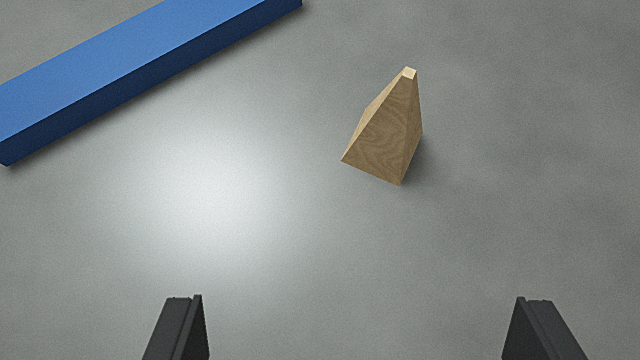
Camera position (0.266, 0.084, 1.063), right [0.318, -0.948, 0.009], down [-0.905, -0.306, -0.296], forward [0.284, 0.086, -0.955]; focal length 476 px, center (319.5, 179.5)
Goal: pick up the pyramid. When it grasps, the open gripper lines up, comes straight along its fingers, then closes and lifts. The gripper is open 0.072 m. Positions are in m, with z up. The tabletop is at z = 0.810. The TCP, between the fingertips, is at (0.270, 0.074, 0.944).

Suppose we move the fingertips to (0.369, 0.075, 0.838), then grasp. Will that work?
Yes.
